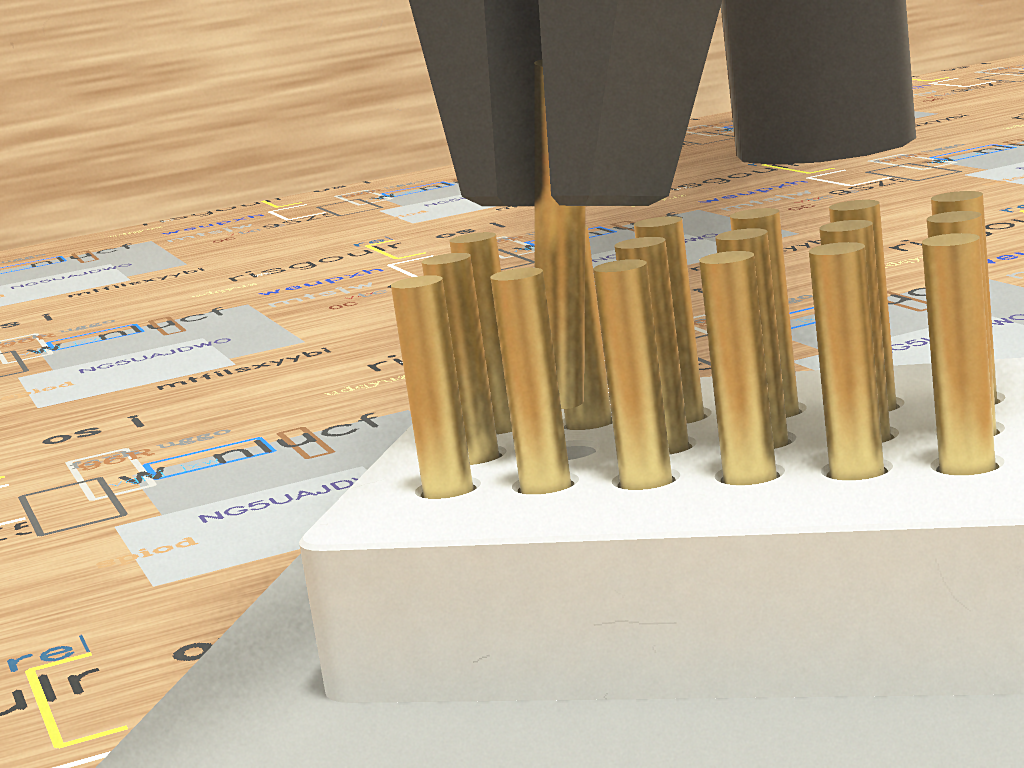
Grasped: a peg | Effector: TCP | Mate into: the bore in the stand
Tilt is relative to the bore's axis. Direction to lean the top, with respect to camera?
Away from the camera.
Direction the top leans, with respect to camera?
Toward the camera.
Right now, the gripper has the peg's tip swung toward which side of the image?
Left
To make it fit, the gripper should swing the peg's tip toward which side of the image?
Right
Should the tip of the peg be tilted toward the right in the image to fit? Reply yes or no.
yes
